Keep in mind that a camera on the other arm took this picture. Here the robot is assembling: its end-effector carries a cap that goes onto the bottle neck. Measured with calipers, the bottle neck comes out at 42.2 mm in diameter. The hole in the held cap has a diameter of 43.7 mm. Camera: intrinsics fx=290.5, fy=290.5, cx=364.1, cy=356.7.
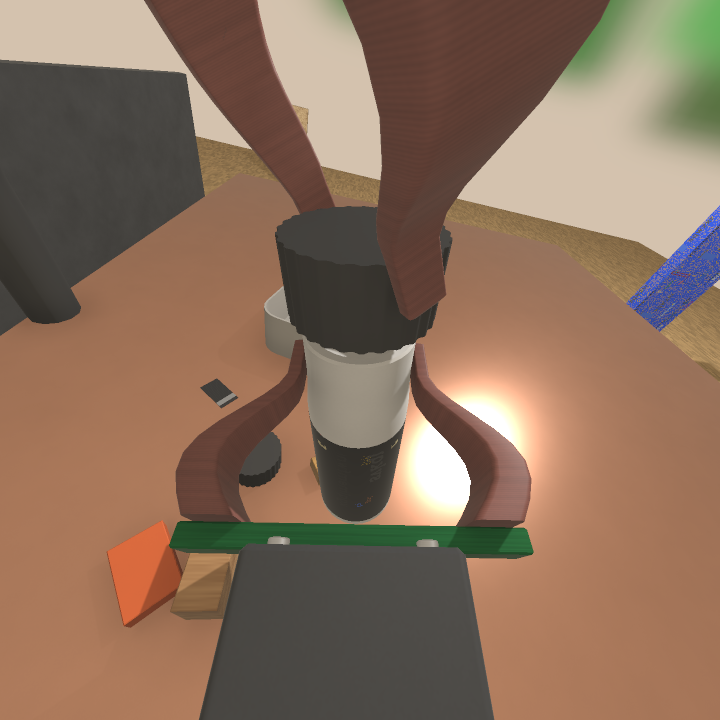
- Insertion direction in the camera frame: [-0.03, 0.75, 0.66]

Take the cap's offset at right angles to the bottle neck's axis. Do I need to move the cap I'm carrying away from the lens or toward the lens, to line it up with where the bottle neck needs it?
I need to move it away from the lens.

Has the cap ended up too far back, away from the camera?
No
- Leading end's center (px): (362, 307)

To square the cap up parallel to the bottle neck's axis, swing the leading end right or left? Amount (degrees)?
0°
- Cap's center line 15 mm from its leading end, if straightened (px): (363, 264)
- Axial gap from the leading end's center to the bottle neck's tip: 11 mm
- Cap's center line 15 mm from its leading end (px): (363, 264)
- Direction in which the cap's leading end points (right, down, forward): [-0.03, 0.75, 0.66]
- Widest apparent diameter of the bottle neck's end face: 110 px
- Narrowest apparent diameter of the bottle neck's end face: 64 px
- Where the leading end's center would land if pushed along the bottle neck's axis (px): (361, 333)
